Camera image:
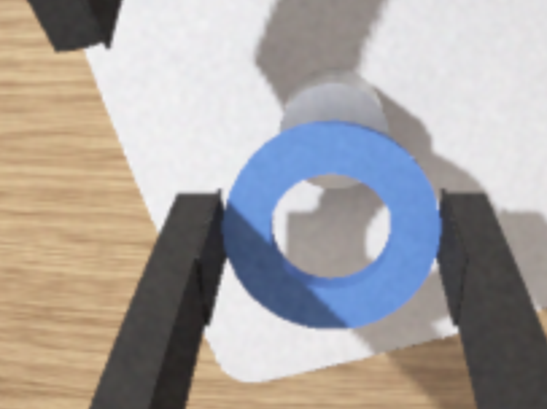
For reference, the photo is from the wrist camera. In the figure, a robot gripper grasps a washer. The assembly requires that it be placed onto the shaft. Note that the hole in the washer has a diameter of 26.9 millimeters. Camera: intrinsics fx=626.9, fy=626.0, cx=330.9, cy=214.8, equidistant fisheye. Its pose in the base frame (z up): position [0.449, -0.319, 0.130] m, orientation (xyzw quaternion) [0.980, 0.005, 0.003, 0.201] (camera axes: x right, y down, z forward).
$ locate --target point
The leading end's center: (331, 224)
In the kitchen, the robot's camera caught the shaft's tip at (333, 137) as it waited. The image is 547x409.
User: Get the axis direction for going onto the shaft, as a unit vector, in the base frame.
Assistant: [0.00, 0.00, -1.00]

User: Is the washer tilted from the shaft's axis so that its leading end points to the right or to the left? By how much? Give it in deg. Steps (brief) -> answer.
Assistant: Leading end at (331, 224)
10 mm back along its center line: (331, 239)
If it were straight, that would be at (331, 243)
The difference has a component of 0.1 px to the left
At about 4.68 px/mm, that's 0.1 / 4.68 = 0.0 mm
Its tail end leans asin(0.0 / 10) = 0° that way
Answer: 0°

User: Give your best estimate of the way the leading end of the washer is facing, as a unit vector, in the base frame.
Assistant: [0.01, -0.09, -1.00]

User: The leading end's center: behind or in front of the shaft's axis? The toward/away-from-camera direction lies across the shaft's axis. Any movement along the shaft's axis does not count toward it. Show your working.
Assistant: Leading end at (331, 224), shaft at (333, 137)
Gap along the axis ≈ 8.8 mm
Pushed straight on, it lands at (331, 209)
Its miss has a component of 71.9 px away from the viewer
Scale that way ≈ 3.99 px/mm
Offset = 71.9 / 3.99 = 18.0 mm
Answer: Behind

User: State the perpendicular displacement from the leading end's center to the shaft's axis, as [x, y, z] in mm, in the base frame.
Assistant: [0.4, 18.0, 0.0]

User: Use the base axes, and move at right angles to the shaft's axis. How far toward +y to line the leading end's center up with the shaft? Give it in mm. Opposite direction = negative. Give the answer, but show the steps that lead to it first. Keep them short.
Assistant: Move to the right ≈ 0.9 mm, along [1.00, 0.03, 0.00]
Move away from the viewer ≈ -18.0 mm, along [0.03, -1.00, 0.00]
y: 0.9 × 0.03 + -18.0 × -1.0 = 18.0 mm
Answer: 18.0

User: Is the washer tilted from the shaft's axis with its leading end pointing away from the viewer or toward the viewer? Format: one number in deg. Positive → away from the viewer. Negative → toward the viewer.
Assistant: 5

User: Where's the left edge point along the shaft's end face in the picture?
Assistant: (278, 138)

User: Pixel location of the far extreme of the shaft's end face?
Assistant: (334, 188)

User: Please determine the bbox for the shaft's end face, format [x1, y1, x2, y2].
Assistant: [278, 83, 388, 188]

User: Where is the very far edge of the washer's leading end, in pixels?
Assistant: (333, 317)

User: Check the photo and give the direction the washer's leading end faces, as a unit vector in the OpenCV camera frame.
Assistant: [0.00, -0.31, 0.95]

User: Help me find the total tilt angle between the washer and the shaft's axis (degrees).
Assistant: 5°
